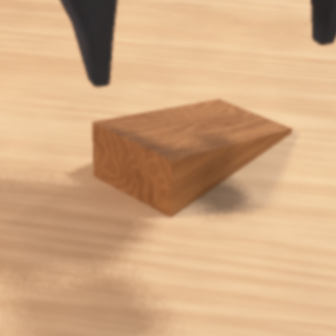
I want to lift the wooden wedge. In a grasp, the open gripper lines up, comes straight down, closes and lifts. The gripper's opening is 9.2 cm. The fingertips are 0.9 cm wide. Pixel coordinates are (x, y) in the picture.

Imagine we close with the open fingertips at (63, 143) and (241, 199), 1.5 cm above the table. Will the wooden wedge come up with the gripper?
Yes
